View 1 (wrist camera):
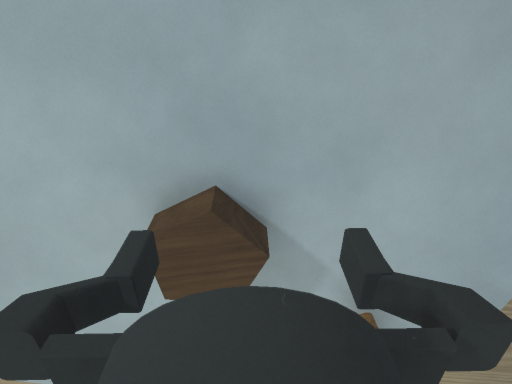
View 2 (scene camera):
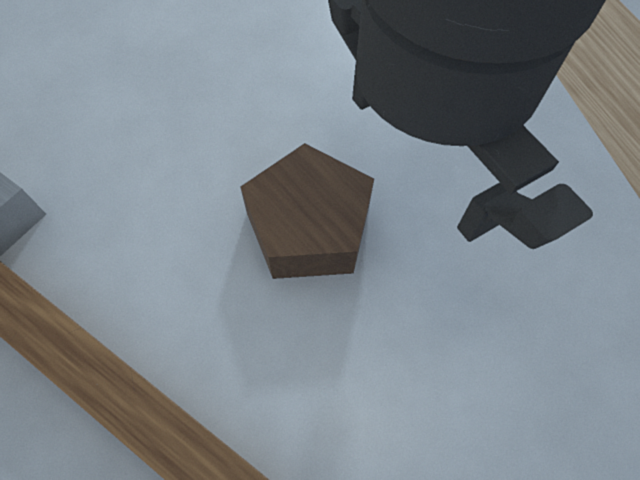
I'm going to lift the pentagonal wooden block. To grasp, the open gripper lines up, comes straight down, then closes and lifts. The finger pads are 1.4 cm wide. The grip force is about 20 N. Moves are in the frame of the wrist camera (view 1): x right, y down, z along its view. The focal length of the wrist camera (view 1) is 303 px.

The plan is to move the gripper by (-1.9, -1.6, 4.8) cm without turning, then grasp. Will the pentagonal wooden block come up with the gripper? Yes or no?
No
